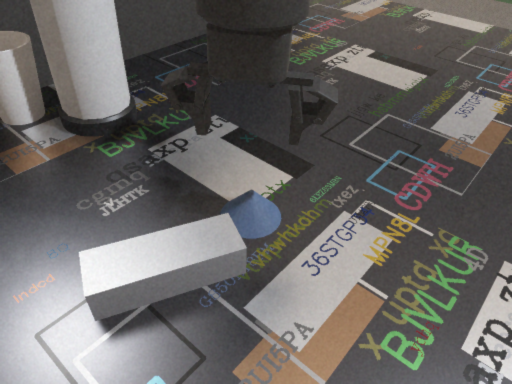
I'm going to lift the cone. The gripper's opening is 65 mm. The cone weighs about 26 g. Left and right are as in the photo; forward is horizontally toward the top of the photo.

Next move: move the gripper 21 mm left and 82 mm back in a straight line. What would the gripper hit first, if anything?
Nothing
